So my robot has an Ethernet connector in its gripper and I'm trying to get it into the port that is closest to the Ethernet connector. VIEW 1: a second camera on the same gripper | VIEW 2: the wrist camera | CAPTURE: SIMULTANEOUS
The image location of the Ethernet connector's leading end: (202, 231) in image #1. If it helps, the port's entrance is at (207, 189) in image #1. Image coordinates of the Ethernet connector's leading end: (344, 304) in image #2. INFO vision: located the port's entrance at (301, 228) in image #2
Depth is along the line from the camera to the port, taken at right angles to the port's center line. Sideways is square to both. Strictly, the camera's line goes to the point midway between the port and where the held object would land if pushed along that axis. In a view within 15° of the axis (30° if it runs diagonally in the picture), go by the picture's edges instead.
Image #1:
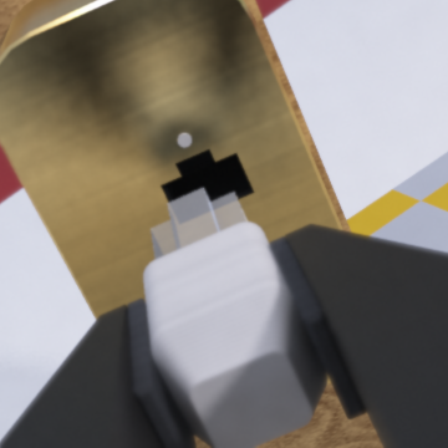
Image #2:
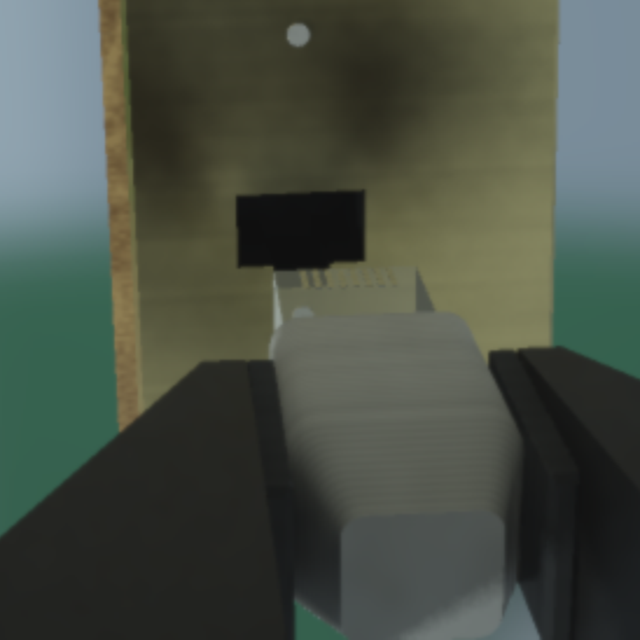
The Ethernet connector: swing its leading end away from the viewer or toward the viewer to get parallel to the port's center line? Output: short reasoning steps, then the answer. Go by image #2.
Leading end at (344, 304)
30 mm back along its center line: (403, 511)
If it were straight, that would be at (418, 485)
The difference has a component of 19.3 px away from the viewer
At about 15.05 px/mm, that's 19.3 / 15.05 = 1.3 mm
Its rear end leans asin(1.3 / 30) = 2° that way, so its leading end points toward the viewer
=> away
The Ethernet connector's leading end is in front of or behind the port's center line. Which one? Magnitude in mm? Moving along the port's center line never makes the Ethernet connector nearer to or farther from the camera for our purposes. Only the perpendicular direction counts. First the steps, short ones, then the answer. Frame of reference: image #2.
Image #2: leading end at (344, 304), port at (301, 228)
Image #1: leading end at (202, 231), port at (207, 189)
Let g be the gap along the axis, d the offset away from image #2's camera, and s the offset to the right in image #2
s ≈ 1.1 mm
In image #2 it looks 7.0 mm out along the axis: 0.33 g + 0.95 d - 0.01 s = 7.0
In image #1 it looks 5.0 mm out along the axis: 0.44 g - 0.79 d + 0.42 s = 5.0
Solving: g = 14.5 mm, d = 2.3 mm
=> behind, 2.3 mm
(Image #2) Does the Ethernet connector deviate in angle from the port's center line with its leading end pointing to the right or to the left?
right
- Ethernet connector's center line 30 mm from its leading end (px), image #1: (239, 362)
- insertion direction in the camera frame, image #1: [-0.04, -0.31, 0.95]
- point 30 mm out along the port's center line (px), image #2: (350, 360)
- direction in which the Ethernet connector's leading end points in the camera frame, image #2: [-0.05, -0.25, 0.97]
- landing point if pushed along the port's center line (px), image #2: (321, 247)
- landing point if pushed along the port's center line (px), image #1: (190, 183)
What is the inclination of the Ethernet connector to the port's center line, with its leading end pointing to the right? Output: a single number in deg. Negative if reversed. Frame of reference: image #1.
-1
